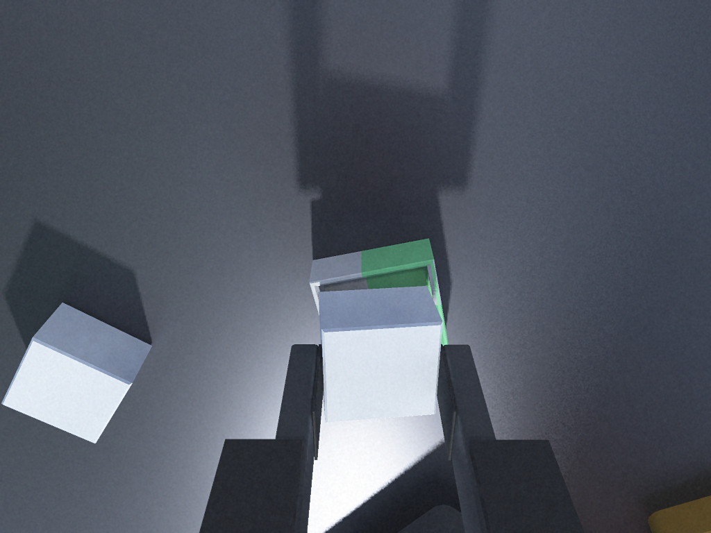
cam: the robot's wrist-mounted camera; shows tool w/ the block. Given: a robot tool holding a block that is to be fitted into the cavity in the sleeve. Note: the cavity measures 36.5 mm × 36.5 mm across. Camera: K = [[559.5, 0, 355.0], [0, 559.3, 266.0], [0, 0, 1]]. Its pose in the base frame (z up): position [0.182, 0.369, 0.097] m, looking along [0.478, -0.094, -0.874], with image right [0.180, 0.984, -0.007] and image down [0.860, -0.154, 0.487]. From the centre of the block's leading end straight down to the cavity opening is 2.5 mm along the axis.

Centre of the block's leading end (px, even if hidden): (372, 333)
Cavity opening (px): (382, 322)
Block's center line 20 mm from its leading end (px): (380, 369)
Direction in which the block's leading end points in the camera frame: [-0.10, -0.46, 0.88]
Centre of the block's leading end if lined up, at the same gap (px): (383, 327)
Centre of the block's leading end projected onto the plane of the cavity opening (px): (372, 328)
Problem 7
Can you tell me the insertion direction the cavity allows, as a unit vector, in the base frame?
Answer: [0.00, 0.00, -1.00]
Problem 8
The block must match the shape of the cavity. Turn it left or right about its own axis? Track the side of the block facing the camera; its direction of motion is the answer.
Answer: Left
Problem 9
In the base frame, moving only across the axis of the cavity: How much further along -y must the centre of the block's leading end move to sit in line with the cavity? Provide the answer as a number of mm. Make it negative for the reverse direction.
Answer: -4.0
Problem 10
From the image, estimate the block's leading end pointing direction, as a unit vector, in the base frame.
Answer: [0.01, -0.11, -0.99]
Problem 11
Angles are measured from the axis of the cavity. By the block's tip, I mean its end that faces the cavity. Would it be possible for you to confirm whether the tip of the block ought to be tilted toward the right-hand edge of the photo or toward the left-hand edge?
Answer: It ought to be tilted toward the right-hand edge.
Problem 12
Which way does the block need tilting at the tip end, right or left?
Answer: Right
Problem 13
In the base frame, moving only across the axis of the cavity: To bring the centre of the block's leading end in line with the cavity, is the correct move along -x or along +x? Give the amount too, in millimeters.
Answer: -x, 1.9 mm
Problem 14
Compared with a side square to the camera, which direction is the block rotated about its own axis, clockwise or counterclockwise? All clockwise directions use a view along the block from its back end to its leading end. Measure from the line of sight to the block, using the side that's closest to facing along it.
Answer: Clockwise
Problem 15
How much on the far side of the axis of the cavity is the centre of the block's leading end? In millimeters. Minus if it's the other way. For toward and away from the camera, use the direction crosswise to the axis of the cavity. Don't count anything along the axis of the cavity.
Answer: 2.3
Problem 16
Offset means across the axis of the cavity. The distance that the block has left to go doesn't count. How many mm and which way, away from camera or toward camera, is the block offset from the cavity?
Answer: 2.3 mm away from the camera.
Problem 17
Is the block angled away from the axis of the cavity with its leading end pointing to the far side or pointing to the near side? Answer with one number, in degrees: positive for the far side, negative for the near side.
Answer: 1
